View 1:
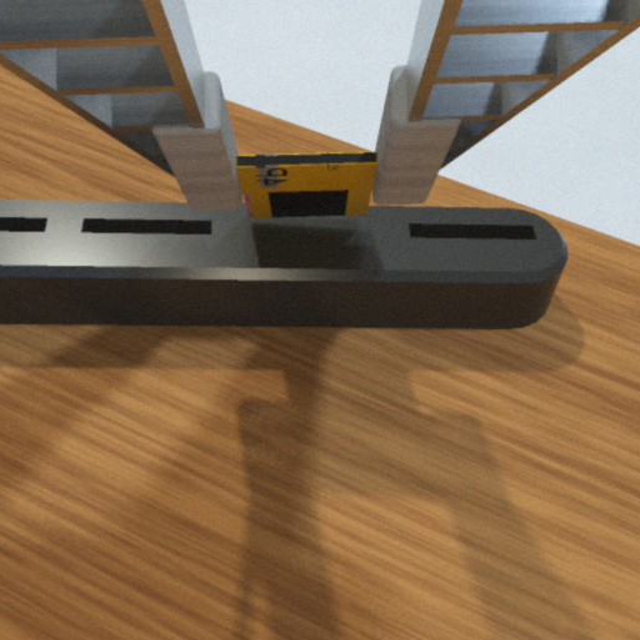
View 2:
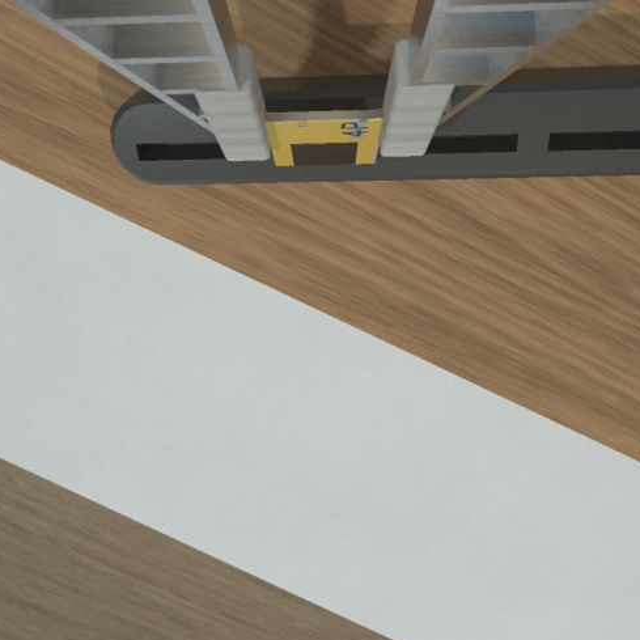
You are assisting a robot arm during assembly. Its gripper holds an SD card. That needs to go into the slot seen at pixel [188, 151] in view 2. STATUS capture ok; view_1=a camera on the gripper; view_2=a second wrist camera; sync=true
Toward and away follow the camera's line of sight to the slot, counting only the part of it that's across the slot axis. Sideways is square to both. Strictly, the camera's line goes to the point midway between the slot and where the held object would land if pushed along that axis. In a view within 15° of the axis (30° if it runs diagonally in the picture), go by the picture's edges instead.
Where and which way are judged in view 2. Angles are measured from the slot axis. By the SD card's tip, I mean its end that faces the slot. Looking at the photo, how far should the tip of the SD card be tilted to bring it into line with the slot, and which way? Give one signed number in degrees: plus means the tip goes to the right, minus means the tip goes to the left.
-12°
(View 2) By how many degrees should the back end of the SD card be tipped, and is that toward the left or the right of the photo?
12°, toward the right.
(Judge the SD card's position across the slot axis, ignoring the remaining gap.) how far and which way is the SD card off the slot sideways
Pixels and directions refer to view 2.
31.4 mm right
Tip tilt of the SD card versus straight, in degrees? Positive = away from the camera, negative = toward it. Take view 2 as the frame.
+33°
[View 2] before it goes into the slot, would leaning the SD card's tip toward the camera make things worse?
no
